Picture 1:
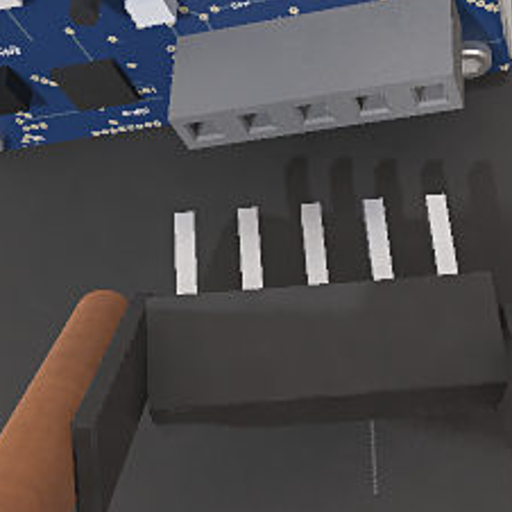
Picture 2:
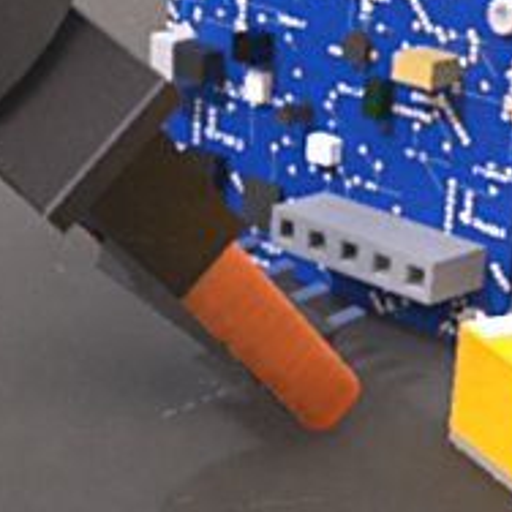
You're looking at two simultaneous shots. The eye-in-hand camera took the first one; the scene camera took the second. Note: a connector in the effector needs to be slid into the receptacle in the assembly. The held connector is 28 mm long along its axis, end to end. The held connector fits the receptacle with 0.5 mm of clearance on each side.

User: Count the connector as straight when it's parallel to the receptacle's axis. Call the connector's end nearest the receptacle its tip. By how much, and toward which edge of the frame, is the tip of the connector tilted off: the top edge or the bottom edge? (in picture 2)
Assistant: 3.5° toward the top edge
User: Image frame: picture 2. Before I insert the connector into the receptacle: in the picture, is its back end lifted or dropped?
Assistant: Dropped
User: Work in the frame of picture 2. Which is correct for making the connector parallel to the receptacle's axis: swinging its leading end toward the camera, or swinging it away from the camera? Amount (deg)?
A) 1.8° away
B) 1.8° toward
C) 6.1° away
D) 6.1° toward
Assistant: D
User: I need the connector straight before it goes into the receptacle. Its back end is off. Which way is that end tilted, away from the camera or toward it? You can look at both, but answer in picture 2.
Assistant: Toward the camera.
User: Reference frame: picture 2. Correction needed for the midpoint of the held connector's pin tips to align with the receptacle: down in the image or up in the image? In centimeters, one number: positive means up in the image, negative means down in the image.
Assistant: -0.07
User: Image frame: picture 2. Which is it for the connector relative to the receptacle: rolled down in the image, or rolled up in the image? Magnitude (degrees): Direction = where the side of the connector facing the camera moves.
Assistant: down, 17.6°
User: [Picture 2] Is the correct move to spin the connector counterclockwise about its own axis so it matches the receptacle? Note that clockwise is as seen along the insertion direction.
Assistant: yes
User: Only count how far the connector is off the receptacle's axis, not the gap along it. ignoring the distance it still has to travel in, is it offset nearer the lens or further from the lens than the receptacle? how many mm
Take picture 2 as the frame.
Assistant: nearer the lens, 0.9 mm
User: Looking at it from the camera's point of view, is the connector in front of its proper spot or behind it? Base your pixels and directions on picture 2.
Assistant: front
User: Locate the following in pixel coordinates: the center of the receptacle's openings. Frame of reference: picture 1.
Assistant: (313, 113)
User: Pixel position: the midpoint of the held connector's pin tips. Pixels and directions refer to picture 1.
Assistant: (310, 208)
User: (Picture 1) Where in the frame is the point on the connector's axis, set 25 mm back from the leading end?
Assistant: (328, 388)
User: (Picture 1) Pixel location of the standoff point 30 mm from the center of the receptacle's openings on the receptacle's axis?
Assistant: (305, 315)
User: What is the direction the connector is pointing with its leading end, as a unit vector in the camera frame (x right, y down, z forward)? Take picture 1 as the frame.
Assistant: [-0.09, -0.88, 0.46]
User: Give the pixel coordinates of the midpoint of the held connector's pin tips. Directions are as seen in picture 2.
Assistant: (289, 267)
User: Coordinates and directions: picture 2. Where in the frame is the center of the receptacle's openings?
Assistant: (348, 253)
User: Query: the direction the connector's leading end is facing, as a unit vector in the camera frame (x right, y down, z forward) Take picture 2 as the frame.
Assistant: [0.67, -0.33, 0.66]
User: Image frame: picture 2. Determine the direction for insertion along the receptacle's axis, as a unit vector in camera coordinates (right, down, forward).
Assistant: [0.76, -0.28, 0.59]
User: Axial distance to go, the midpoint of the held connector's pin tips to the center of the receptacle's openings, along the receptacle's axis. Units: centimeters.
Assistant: 1.55 cm
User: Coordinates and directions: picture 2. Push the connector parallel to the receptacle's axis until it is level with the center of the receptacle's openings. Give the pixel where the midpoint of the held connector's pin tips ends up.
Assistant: (350, 249)
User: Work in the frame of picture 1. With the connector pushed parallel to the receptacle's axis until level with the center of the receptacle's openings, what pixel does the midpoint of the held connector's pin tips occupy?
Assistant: (314, 108)
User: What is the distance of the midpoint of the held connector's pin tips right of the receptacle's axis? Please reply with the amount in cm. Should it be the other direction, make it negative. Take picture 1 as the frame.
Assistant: 0.01
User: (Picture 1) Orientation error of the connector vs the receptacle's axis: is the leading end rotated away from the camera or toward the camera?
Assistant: away
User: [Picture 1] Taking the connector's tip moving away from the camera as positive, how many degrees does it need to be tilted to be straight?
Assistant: -1.9°
